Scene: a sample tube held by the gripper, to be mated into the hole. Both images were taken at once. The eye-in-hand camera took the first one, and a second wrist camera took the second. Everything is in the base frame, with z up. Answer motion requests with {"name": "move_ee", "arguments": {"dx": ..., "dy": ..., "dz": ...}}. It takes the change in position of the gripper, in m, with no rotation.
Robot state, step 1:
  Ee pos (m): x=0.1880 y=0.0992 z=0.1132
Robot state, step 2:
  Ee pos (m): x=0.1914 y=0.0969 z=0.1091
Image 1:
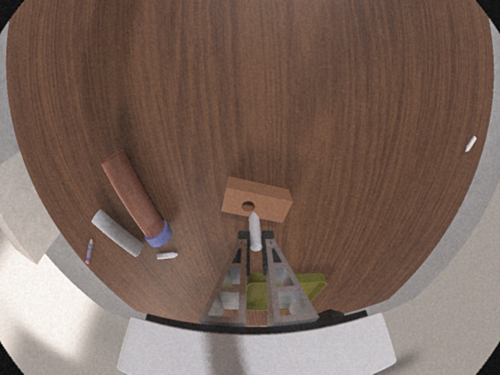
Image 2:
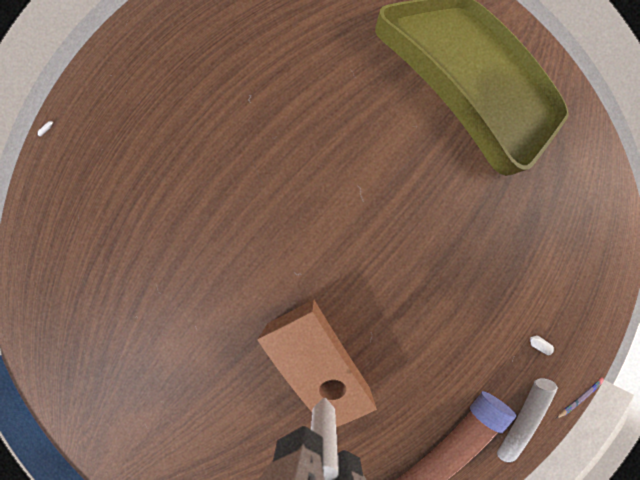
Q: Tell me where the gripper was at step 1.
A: x=0.1880 y=0.0992 z=0.1132
